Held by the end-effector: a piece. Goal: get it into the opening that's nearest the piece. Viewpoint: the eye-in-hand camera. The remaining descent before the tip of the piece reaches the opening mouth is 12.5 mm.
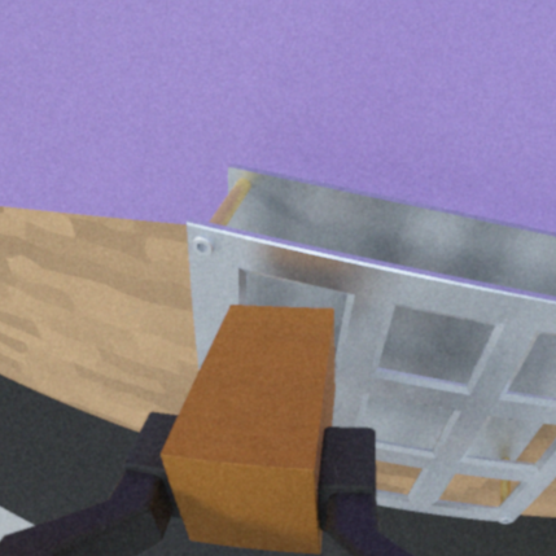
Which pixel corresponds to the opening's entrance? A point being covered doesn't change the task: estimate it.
(291, 322)
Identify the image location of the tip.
(284, 349)
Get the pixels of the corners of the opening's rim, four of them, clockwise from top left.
(245, 274), (346, 298), (333, 364), (244, 342)
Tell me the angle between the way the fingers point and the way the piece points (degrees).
0
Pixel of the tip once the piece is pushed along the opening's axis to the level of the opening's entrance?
(295, 317)
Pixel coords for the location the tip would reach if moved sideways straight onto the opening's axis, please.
(280, 353)
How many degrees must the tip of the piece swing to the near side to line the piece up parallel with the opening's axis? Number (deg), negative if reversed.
15
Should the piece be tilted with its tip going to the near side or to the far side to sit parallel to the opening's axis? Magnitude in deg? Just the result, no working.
15° to the near side
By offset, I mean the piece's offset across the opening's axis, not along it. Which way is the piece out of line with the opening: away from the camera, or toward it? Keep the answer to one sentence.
It is out of line toward the camera.
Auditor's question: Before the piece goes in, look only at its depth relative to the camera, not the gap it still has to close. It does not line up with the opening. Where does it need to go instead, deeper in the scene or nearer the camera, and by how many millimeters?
Deeper in the scene, 2.5 mm
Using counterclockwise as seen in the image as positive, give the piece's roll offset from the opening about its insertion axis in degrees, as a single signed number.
9
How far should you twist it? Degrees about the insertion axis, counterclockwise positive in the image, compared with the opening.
-9
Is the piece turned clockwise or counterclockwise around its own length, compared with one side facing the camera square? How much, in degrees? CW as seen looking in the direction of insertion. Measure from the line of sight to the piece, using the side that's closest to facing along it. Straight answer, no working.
15° counterclockwise
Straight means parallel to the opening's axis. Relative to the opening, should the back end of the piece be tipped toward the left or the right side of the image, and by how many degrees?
Toward the left side, 3 degrees
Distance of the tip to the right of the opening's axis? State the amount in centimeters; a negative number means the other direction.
0.07
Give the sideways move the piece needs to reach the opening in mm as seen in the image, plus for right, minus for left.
-0.7 mm
